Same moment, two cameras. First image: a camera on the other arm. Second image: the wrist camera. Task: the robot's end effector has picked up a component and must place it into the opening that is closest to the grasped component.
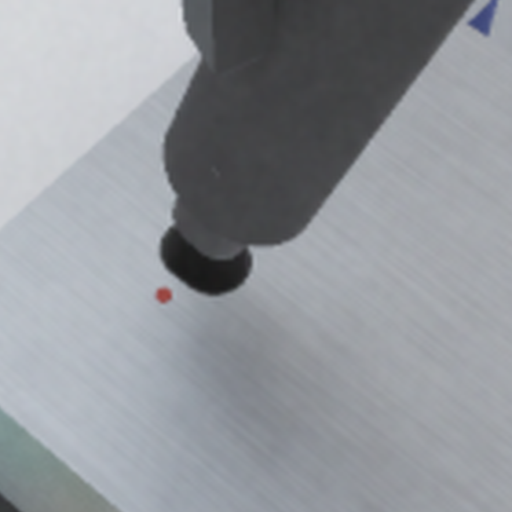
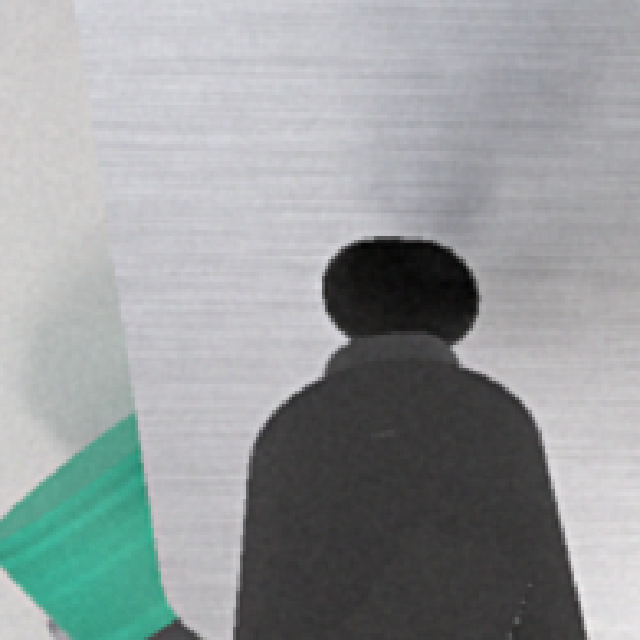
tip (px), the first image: [209, 224]
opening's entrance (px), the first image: [205, 255]
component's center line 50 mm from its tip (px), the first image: [328, 25]
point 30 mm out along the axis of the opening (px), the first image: [210, 115]
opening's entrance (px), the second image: [401, 295]
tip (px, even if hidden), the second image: [393, 378]
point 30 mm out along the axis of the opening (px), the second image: [288, 457]
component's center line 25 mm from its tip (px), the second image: [404, 528]
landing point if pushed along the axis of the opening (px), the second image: [430, 319]
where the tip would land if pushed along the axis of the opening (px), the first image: [208, 275]
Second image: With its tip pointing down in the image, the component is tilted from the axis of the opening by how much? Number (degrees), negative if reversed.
0
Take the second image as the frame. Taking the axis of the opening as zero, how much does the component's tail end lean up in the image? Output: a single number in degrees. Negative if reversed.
0
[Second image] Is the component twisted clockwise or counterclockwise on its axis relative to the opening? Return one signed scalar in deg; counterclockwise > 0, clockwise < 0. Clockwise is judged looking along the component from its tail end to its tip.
1
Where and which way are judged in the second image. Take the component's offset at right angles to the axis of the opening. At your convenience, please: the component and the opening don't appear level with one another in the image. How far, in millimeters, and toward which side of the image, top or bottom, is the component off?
Toward the bottom, 2.0 mm
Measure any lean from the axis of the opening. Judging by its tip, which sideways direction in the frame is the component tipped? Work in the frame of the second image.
Left
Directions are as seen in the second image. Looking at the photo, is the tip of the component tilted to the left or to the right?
To the left.
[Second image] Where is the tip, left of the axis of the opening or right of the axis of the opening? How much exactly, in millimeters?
right, 2.0 mm
